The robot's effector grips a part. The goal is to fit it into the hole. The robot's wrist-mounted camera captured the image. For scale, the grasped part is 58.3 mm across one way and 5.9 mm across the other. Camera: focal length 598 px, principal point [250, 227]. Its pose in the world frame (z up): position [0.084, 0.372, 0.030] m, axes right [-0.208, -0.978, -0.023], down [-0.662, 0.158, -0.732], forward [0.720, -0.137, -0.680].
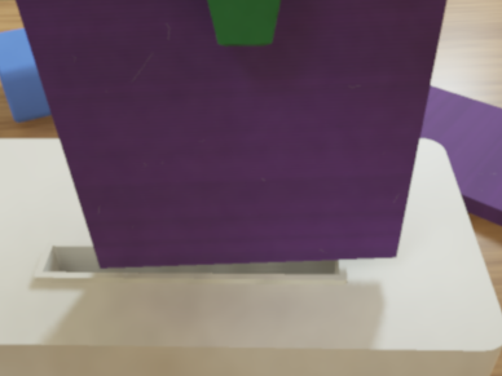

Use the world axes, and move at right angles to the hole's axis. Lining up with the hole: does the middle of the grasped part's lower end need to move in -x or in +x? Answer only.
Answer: +x
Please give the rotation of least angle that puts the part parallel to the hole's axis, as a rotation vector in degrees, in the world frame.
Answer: [1, 1, 0]
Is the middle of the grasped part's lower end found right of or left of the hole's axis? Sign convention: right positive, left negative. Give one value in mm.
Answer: 11.4
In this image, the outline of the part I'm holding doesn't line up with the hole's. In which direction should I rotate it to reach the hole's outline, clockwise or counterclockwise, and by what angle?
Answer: Clockwise, 2.8°.
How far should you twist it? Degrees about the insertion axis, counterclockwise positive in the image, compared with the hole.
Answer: -2.8
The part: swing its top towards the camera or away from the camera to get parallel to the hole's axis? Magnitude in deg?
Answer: Away, 1.2°
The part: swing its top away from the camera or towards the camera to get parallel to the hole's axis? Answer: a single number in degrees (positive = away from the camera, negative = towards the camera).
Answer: 1.2
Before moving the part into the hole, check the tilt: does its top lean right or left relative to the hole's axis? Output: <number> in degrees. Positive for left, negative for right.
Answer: 0.8
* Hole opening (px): [191, 259]
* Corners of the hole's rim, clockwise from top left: [52, 245], [337, 247], [340, 274], [42, 272]
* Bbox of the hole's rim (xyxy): [42, 245, 340, 274]
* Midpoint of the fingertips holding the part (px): [244, 22]
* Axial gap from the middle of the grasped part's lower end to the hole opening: 2.8 mm
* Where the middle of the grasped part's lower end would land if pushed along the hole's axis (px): [248, 262]
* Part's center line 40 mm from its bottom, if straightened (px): [240, 71]
